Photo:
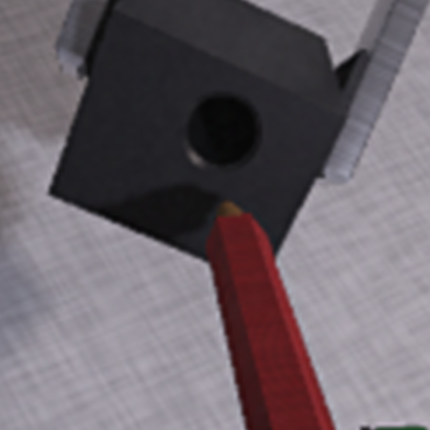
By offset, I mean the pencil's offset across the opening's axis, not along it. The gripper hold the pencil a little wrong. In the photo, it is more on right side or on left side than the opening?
Right side
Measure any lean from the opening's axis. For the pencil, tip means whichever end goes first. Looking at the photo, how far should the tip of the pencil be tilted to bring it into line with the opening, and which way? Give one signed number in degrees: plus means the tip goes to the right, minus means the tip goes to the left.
8°
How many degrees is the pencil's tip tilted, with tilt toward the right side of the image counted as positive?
-8°
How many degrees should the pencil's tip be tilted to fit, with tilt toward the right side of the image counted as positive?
8°
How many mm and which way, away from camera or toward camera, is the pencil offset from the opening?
12.1 mm away from the camera.
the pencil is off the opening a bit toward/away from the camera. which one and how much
away, 12.1 mm
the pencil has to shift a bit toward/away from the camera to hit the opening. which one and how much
toward, 12.1 mm
